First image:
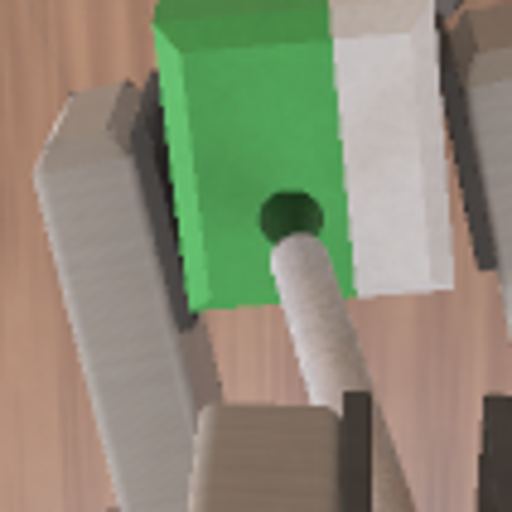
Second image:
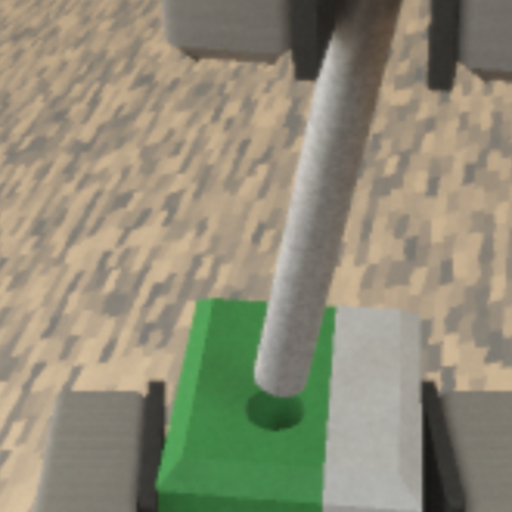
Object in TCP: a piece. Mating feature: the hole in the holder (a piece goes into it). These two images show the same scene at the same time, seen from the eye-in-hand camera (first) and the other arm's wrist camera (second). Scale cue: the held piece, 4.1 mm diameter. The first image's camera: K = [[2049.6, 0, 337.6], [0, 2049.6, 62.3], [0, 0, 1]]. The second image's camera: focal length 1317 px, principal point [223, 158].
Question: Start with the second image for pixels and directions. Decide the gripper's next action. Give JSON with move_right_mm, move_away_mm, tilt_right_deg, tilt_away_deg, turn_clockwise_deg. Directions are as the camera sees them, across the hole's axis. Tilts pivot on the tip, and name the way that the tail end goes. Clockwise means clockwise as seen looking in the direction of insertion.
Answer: {"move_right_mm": -0.3, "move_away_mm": 1.0, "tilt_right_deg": -9, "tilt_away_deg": 6, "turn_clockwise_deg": 0}
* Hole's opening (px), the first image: [291, 219]
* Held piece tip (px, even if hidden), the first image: [297, 254]
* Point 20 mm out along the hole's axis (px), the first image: [289, 355]
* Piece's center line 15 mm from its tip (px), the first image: [335, 372]
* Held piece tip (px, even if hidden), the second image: [279, 381]
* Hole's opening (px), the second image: [275, 409]
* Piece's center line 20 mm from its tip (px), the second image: [325, 182]
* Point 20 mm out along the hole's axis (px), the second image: [276, 199]
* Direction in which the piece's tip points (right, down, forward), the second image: [-0.13, 0.78, 0.61]
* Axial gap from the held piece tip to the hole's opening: 4 mm
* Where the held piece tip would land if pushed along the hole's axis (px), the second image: [278, 418]
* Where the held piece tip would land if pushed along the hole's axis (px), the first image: [297, 231]
